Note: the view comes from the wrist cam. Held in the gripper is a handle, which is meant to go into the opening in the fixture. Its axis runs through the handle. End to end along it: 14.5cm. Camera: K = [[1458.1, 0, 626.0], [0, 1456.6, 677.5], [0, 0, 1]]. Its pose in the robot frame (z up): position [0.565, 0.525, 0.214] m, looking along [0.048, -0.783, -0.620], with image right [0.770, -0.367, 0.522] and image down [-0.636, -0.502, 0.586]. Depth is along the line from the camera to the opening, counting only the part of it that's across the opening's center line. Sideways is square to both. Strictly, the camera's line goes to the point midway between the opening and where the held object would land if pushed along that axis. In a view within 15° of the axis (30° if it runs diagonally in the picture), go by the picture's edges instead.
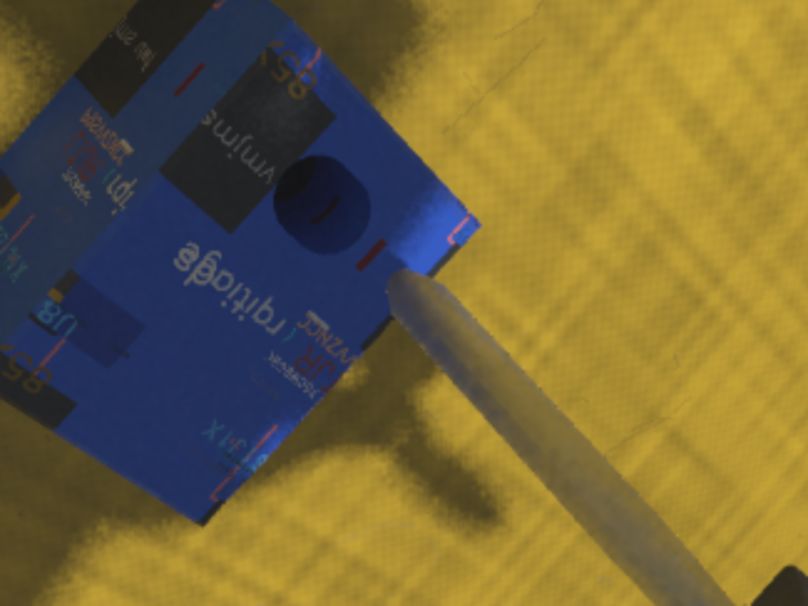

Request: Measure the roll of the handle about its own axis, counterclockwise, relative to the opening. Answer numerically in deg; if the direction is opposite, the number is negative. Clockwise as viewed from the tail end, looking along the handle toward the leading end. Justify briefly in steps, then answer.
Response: Across its leading end, its midline runs from (395,296) to (413,271)
Matched to the opening, that would run from (393,295) to (415,273)
So it's rolled about 11° counterclockwise
So: 11
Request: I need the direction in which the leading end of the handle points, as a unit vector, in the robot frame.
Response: [0.01, 0.24, -0.97]
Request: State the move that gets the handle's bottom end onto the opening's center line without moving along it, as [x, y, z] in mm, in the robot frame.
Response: [-1.7, 9.1, 0.0]
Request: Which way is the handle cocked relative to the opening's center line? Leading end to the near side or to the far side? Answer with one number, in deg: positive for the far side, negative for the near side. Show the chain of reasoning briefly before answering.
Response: Leading end at (404,284)
50 mm back along its center line: (627,529)
If it were straight, that would be at (596,472)
The difference has a component of 70.4 px to the far side
At about 6.05 px/mm, that's 70.4 / 6.05 = 11.6 mm
Its tail end leans asin(11.6 / 50) = 13° that way, so its leading end points to the near side
So: -13
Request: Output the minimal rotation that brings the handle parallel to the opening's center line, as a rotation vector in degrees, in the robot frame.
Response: [-14, 0, 0]
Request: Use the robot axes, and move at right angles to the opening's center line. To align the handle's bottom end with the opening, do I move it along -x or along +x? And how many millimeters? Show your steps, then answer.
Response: Move toward the bottom of the picture ≈ 0.1 mm, along [-0.99, -0.17, 0.00]
Move to the far side ≈ -9.3 mm, along [0.17, -0.99, 0.00]
x: 0.1 × -0.99 + -9.3 × 0.17 = -1.7 mm
So: 1.7 mm -x
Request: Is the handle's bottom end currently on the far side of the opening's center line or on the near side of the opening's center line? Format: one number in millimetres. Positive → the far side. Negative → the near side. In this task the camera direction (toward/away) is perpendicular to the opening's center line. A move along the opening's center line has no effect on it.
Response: 9.3
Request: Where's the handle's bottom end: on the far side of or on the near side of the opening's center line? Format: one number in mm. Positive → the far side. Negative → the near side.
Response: 9.3
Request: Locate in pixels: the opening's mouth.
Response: (323,206)
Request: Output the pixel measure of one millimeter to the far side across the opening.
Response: 6.9
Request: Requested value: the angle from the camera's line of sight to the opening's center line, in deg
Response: 31
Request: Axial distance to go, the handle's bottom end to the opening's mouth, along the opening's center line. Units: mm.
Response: 11.7 mm
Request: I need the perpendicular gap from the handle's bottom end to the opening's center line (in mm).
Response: 9.3
